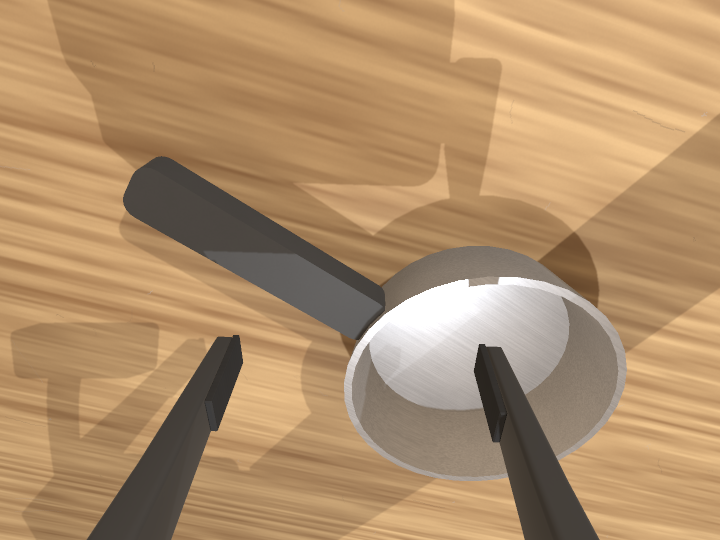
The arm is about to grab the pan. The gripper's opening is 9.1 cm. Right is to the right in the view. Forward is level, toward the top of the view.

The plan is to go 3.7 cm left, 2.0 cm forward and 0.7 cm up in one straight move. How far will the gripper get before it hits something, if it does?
All the way
